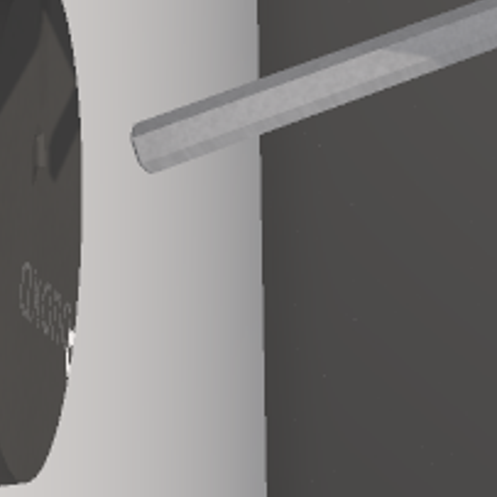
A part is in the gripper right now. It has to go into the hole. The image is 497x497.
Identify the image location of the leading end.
(139, 150)

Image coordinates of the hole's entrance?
(38, 157)

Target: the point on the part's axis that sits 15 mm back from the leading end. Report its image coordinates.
(355, 72)

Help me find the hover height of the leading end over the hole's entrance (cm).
0.62

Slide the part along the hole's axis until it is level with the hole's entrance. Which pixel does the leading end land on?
(38, 157)

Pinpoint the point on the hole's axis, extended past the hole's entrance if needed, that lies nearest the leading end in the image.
(139, 150)

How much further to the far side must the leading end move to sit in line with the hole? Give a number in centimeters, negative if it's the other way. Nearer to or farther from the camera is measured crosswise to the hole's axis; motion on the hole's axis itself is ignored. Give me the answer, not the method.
0.00

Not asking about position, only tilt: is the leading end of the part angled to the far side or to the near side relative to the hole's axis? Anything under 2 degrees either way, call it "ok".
Far side

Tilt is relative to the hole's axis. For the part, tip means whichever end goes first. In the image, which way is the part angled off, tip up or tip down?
Tip down

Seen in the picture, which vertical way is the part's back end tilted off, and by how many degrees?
Up, 17.2°

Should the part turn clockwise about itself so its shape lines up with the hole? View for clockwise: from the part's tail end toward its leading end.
No
